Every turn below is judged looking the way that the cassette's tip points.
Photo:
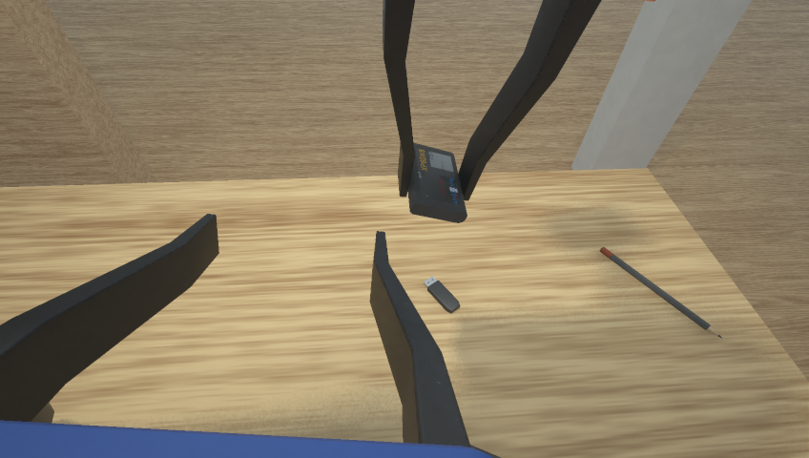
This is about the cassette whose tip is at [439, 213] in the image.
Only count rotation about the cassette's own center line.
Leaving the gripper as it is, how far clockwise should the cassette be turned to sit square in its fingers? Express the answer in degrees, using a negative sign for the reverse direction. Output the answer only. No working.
12
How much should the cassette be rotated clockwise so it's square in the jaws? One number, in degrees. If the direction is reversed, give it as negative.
12
